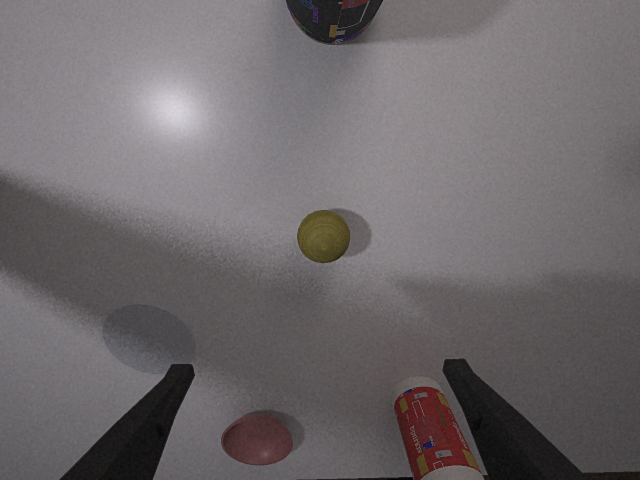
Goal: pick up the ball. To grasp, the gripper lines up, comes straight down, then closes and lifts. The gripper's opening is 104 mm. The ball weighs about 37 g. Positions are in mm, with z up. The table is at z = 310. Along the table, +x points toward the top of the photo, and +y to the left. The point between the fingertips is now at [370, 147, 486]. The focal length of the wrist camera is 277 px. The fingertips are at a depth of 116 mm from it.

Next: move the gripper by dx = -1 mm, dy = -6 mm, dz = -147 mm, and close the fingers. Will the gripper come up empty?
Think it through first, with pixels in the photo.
Open fingertips: [266, 238] and [380, 237]
Their height above the table: 30 mm
Way in: clear.
The fingers overlap it by 20 mm from their tips.
Width at the pads: 47 mm
Once gripped, the pads press on it about 10° from head-on.
Weight: about 37 g
Center of mass: [323, 236], 2 mm horizontally from the middle of where it's gripped
The pads can hold that.
Answer: No.
